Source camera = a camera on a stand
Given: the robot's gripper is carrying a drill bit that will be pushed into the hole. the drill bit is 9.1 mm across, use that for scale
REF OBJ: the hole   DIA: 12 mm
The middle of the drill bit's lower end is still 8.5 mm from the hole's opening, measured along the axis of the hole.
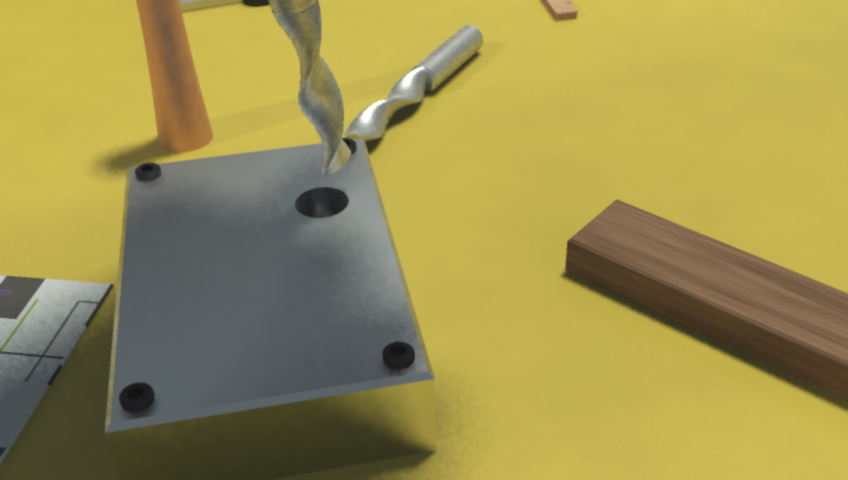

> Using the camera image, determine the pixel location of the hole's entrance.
(321, 202)
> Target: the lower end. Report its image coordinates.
(336, 162)
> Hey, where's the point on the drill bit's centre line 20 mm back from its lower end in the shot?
(317, 90)
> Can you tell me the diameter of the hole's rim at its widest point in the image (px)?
54
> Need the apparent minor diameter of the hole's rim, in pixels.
30
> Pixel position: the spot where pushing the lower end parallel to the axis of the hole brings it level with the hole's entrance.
(339, 194)
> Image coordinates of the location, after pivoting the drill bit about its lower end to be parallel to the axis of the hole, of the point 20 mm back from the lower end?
(328, 80)
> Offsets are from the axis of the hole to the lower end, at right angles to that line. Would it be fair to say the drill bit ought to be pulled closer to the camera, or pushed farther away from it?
pulled
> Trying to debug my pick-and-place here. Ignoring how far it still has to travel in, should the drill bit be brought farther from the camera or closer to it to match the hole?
Closer
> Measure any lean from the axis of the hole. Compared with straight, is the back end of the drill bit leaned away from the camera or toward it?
Toward the camera
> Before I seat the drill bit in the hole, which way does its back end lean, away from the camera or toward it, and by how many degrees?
Toward the camera, by 9 degrees.
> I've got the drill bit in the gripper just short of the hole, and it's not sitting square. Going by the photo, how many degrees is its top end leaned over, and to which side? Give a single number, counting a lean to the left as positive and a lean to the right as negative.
7°
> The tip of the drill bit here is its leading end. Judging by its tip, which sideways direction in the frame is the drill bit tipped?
Right
